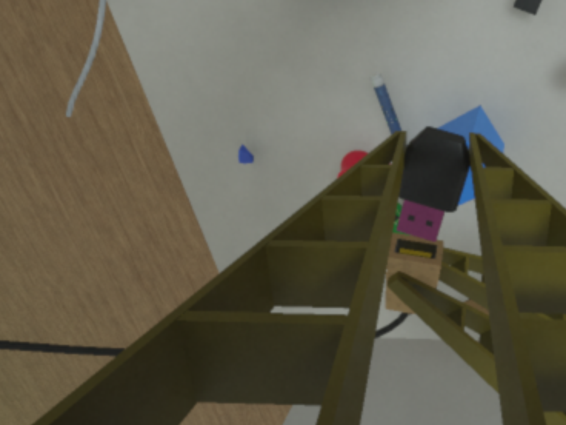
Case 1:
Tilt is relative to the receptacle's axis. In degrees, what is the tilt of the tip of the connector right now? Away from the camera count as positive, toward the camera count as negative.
-18.0°

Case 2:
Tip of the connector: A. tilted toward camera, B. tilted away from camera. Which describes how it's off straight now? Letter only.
A

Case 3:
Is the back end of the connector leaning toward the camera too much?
No

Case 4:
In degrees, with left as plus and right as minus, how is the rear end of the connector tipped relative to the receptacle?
-7.9°

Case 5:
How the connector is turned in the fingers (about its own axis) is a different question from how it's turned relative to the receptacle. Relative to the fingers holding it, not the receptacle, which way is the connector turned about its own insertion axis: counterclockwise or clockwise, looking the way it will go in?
Clockwise

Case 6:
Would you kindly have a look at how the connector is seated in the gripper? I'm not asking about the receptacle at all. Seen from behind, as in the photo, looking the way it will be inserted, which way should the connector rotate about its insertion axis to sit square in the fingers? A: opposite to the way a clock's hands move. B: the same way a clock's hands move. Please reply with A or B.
A
